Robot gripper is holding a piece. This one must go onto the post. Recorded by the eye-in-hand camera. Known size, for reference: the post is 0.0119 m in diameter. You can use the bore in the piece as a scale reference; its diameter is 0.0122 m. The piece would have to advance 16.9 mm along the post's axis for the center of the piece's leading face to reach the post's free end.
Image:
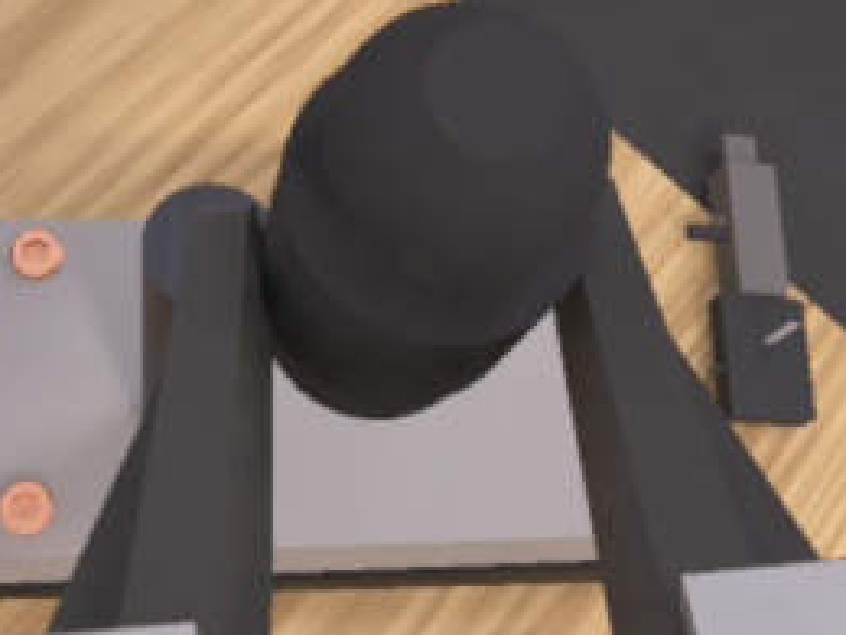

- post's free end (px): [211, 245]
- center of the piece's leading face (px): [374, 309]
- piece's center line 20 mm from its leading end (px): [426, 218]
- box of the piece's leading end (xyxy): [259, 203, 484, 421]
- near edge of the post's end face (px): [194, 306]
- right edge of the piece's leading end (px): [482, 337]
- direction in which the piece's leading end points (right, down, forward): [-0.23, 0.31, 0.92]
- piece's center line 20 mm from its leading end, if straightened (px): [422, 199]
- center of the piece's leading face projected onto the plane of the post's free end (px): [344, 376]
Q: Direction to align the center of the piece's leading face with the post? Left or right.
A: left
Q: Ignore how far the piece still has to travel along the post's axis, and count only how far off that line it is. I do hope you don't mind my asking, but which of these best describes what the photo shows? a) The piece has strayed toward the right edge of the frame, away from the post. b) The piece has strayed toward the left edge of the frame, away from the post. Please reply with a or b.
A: a
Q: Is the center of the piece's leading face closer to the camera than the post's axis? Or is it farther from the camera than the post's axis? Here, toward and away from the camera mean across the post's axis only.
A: closer
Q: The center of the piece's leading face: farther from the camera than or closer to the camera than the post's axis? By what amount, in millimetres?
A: 8.8 mm closer
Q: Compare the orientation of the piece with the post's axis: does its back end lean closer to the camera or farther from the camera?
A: closer
